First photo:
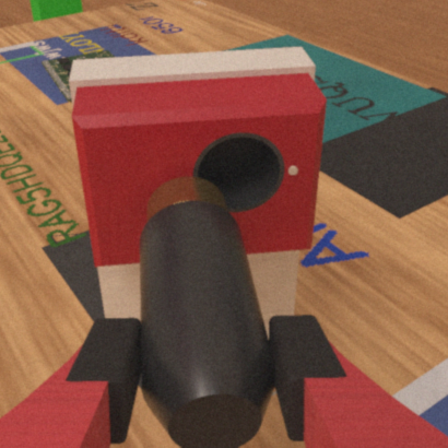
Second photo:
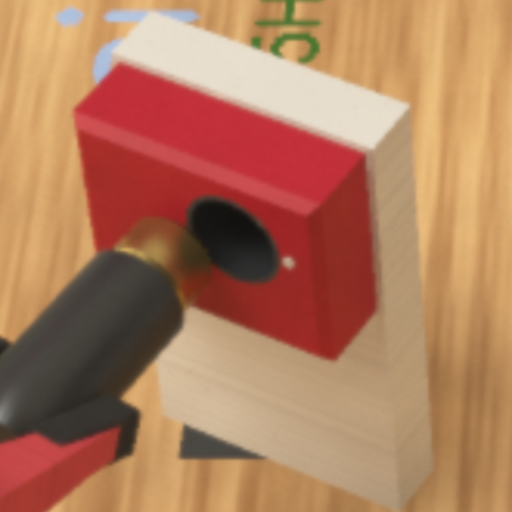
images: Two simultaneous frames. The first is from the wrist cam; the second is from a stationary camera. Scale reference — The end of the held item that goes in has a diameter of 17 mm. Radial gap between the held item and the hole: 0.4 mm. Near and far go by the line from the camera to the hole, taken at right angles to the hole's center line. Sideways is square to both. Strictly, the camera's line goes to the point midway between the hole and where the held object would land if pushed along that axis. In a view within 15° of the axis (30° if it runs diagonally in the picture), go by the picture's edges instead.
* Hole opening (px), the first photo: (238, 174)
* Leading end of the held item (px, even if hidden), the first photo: (185, 204)
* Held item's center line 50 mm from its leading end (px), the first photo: (210, 393)
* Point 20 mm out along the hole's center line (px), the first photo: (255, 229)
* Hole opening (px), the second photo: (232, 240)
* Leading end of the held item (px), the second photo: (180, 245)
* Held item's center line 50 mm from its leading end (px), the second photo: (17, 425)
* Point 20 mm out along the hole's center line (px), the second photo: (170, 311)
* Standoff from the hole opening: 0.2 mm
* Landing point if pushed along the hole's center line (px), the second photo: (181, 245)
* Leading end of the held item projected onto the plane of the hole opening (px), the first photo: (185, 203)
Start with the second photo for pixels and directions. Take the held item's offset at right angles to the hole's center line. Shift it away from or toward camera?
Toward
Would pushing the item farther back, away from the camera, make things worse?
Yes
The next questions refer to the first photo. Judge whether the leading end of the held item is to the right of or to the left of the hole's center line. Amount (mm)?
Left, 12.5 mm
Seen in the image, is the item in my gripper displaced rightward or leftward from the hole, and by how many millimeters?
Leftward, 12.5 mm
